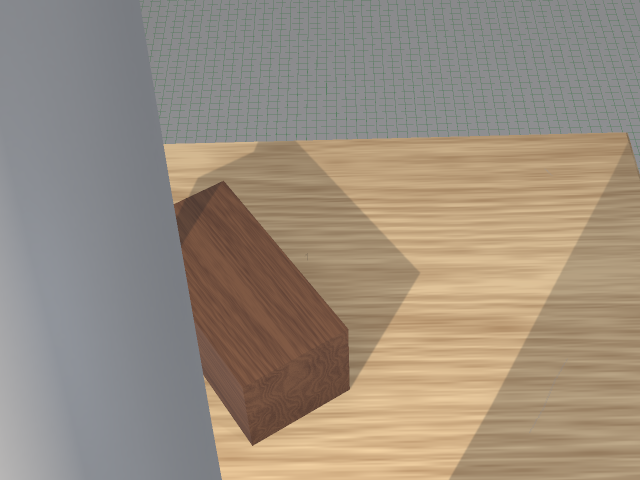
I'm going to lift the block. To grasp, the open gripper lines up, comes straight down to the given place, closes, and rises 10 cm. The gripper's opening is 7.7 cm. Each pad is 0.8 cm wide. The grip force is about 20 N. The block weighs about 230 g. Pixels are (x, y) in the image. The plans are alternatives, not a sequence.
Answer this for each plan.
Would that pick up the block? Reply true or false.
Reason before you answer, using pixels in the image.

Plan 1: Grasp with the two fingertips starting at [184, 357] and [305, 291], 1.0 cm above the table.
Way in: clear.
The fingers overlap it by 4.4 cm from their tips.
Width at the pads: 5.9 cm
Once gripped, the pads press on it head-on.
Weight: about 230 g
Center of mass: [237, 307], 0.1 cm horizontally from the middle of where it's gripped
The pads can hold that.
Answer: true

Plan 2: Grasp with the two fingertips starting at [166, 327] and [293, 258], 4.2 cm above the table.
Way in: clear.
The fingers overlap it by 1.2 cm from their tips.
Width at the pads: 5.9 cm
Once gripped, the pads press on it head-on.
Weight: about 230 g
Center of mass: [237, 307], 0.3 cm horizontally from the middle of where it's gripped
The pads can hold that.
Answer: true

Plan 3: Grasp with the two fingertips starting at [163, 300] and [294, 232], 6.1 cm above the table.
Way in: clear.
Between the pads: nothing. They close 0.7 cm short of it.
Answer: false
